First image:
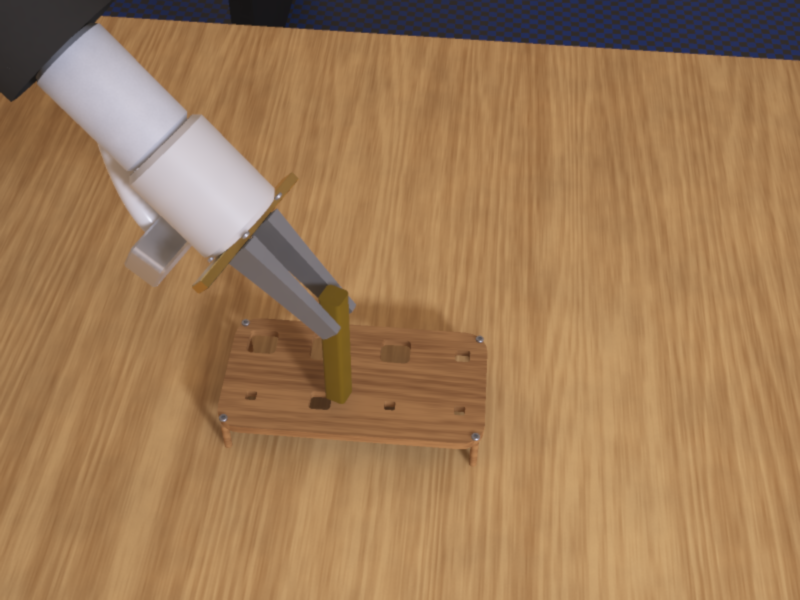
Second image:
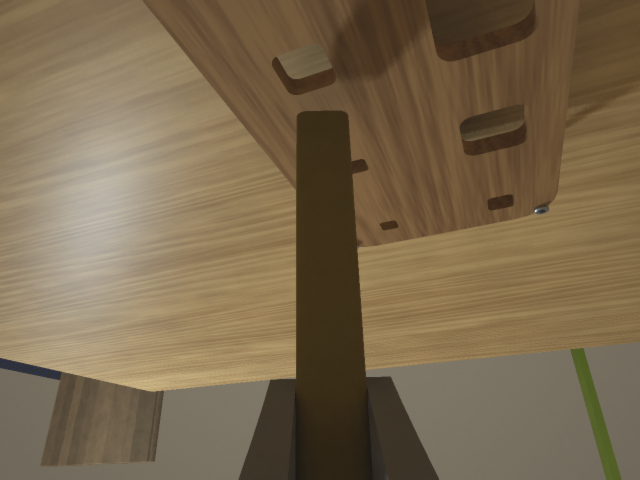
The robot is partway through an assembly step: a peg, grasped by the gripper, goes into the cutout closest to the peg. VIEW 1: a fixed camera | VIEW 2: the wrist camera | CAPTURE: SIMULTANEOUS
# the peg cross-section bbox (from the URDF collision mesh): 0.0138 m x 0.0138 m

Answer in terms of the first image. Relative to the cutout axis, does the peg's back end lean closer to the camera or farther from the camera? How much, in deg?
0°

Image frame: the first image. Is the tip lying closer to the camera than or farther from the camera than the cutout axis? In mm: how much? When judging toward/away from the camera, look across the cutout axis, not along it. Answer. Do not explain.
2.4 mm closer

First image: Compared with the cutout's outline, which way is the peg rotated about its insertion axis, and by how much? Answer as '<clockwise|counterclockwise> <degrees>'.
clockwise 21

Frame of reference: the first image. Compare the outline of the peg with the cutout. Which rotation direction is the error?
Clockwise
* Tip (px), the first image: x=338, y=393
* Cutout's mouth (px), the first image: x=320, y=400
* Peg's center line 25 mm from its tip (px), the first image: x=337, y=369
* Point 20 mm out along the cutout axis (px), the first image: x=318, y=381
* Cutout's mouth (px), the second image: x=304, y=71
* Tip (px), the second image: x=322, y=128
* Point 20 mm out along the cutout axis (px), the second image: x=305, y=131
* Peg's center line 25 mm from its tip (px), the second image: x=324, y=207
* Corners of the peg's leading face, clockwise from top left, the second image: x=295, y=111, x=349, y=110, x=346, y=144, x=298, y=145
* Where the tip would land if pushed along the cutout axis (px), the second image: x=321, y=103
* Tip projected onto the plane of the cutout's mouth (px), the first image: x=339, y=402
